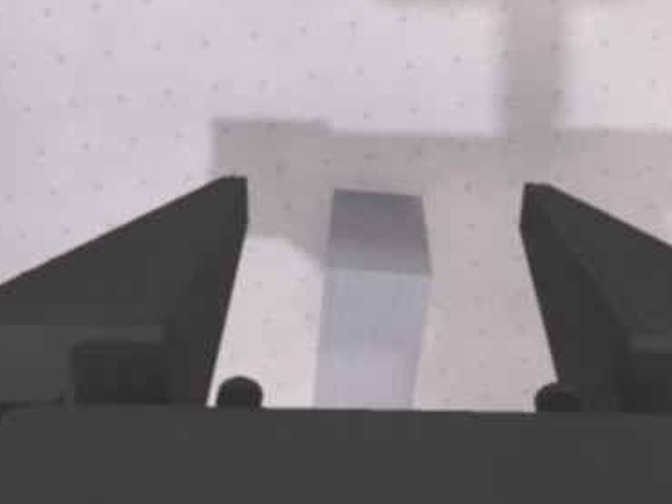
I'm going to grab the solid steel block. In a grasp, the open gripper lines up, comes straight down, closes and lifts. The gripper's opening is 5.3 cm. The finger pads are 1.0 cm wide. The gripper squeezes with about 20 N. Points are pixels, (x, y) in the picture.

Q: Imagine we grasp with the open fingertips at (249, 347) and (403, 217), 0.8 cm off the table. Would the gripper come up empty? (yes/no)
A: yes
